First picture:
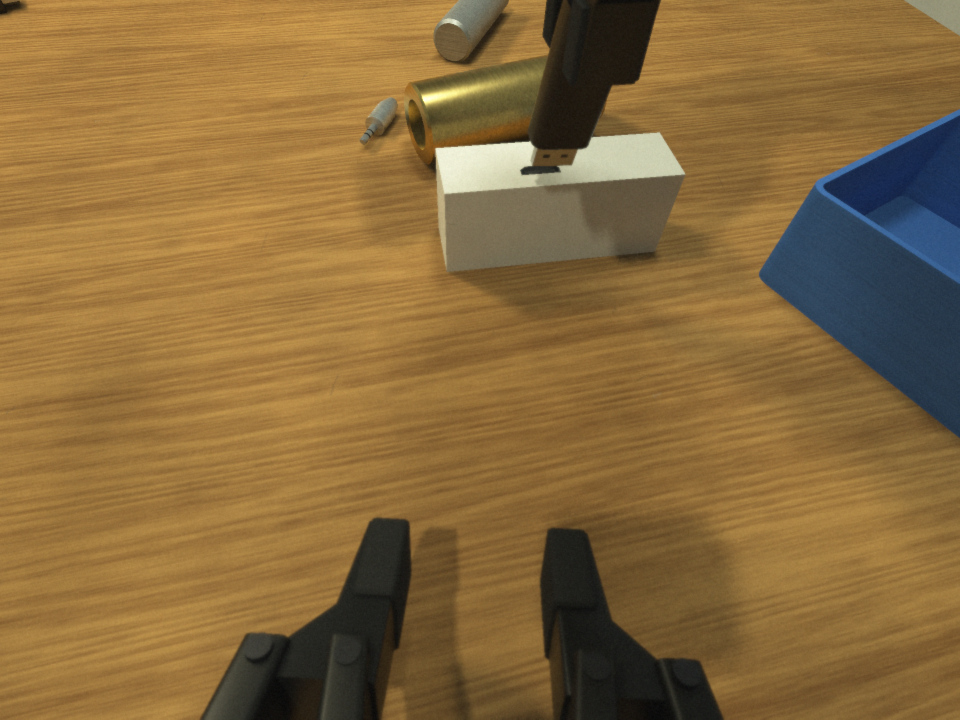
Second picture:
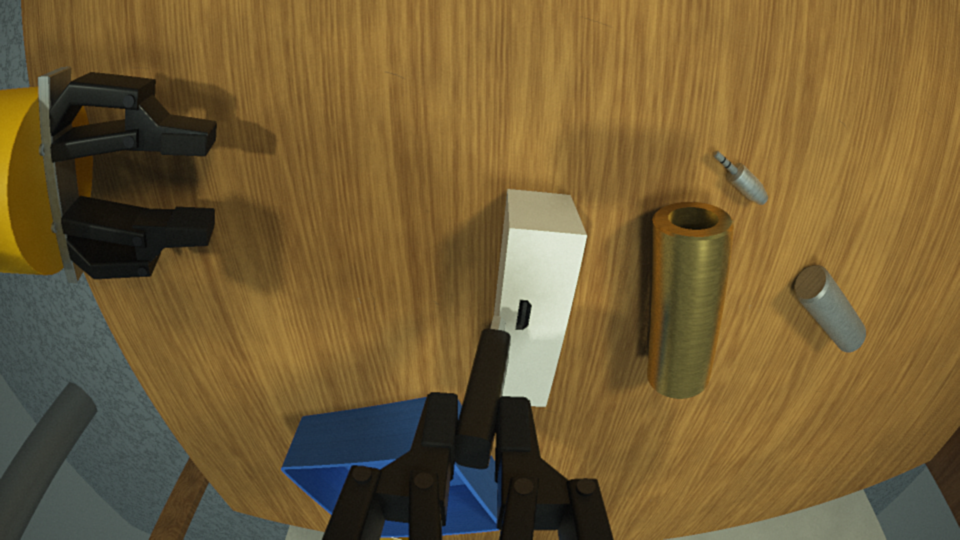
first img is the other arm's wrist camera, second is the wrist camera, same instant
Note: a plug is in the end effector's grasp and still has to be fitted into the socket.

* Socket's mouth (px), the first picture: [540, 169]
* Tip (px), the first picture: [550, 161]
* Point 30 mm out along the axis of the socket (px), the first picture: [551, 86]
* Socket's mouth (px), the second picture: [523, 315]
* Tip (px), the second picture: [498, 330]
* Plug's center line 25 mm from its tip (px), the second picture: [487, 384]
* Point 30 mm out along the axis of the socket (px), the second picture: [527, 371]
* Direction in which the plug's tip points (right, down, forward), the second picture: [0.18, -0.59, 0.79]
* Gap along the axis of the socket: 9.6 mm
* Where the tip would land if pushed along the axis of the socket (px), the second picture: [499, 313]
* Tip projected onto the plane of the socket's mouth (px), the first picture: [546, 185]

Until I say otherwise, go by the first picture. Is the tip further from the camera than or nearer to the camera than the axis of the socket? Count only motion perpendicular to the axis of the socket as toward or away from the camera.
Nearer

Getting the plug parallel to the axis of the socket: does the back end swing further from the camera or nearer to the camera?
Further

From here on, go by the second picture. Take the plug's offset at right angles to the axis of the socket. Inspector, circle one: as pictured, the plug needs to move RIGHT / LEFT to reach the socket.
Right

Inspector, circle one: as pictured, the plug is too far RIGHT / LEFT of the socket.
Left
